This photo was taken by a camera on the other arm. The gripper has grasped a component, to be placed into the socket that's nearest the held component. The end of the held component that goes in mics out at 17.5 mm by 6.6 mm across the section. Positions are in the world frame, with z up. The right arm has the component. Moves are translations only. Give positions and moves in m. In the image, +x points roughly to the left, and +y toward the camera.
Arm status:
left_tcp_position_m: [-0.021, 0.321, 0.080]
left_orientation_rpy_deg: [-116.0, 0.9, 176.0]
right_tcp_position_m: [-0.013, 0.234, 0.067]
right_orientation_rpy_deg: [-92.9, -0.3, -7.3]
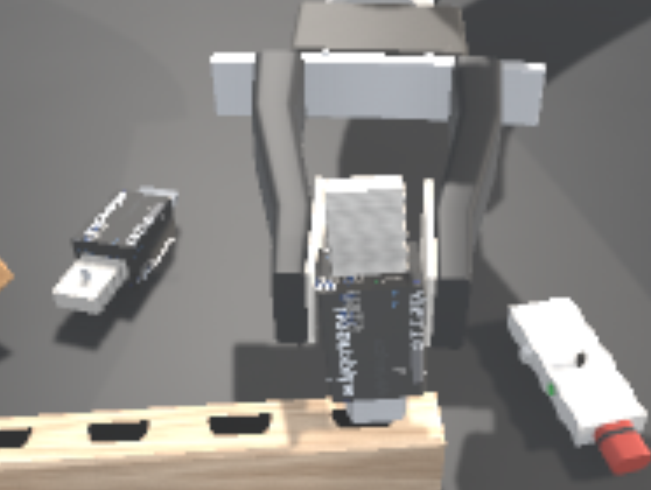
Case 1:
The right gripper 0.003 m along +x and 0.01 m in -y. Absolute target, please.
[-0.010, 0.224, 0.067]
